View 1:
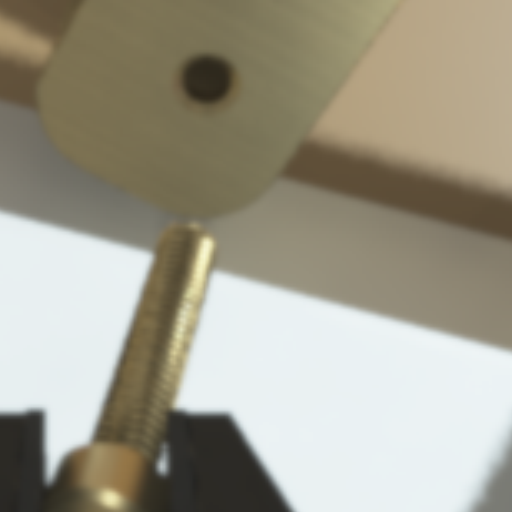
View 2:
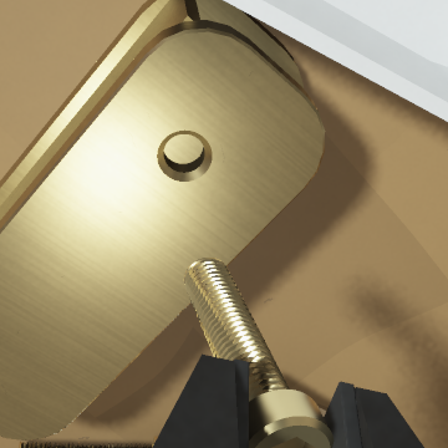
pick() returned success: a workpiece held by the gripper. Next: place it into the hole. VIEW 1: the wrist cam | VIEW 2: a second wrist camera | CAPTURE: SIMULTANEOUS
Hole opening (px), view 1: (206, 84)
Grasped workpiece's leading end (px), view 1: (188, 245)
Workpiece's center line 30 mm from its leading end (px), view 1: (113, 489)
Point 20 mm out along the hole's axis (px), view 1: (200, 166)
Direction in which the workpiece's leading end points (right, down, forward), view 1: [0.25, -0.47, 0.85]
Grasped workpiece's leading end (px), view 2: (206, 277)
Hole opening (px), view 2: (184, 156)
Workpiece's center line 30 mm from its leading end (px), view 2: (275, 427)
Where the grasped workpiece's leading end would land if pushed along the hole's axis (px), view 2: (188, 157)
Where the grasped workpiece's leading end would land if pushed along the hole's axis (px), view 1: (201, 84)
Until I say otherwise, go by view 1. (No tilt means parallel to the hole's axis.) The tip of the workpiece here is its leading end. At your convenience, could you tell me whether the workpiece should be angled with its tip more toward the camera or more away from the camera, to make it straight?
Away
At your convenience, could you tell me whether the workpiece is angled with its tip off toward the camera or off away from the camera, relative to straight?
Toward
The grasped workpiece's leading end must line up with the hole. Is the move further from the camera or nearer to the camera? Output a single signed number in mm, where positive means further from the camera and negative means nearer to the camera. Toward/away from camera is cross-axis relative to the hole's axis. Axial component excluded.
0
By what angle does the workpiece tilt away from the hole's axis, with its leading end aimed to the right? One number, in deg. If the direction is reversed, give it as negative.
8
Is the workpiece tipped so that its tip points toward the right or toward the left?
Its tip points toward the right.
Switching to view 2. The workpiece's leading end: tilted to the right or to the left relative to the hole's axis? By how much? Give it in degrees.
Left, 9 degrees
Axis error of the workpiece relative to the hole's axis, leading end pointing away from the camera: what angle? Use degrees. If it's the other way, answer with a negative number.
1
